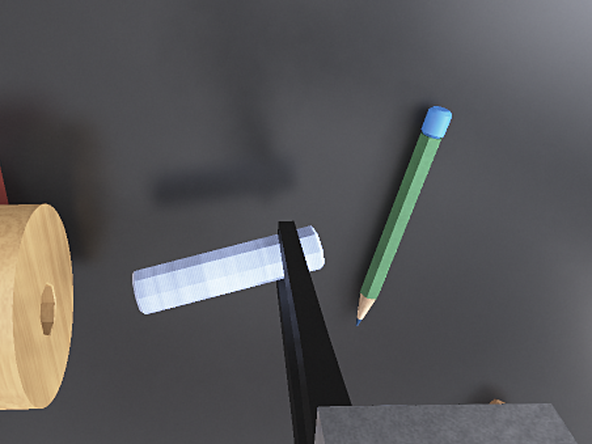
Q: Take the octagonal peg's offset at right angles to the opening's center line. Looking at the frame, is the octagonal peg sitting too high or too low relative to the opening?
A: Too high

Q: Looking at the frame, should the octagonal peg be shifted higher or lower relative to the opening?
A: Lower

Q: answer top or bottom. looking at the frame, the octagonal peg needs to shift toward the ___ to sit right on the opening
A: bottom

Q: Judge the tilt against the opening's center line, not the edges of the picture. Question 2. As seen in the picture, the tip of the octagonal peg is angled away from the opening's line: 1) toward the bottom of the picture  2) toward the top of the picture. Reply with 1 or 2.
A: 1

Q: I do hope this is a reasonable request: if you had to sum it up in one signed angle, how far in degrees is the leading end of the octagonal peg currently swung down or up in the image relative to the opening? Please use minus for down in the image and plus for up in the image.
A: -13°
